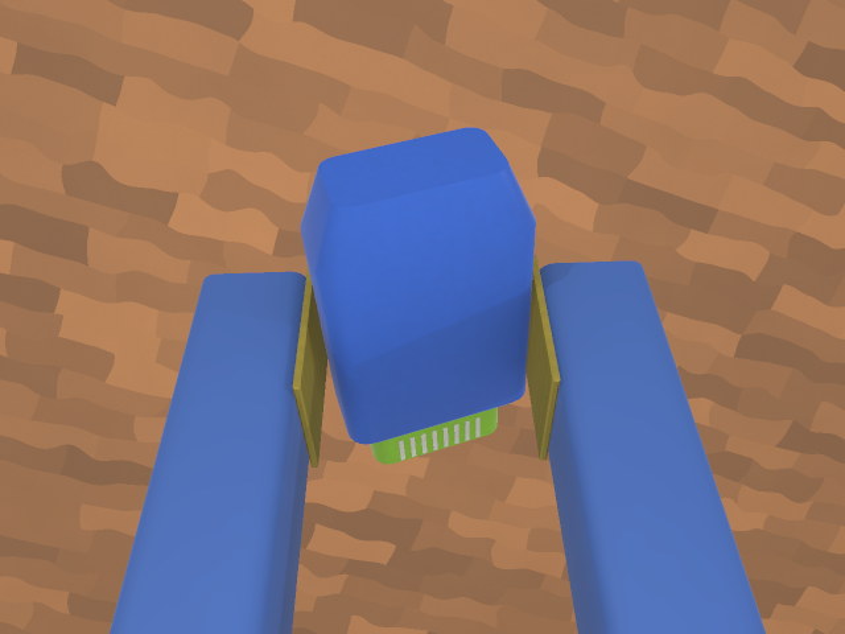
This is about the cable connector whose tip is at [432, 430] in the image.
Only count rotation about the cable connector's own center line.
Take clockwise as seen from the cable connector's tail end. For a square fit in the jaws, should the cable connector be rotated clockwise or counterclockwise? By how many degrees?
clockwise, 17°

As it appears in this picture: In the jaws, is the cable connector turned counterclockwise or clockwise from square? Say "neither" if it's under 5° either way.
counterclockwise

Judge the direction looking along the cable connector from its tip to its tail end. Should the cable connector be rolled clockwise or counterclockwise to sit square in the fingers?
counterclockwise

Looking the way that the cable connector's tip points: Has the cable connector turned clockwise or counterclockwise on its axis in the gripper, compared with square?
counterclockwise
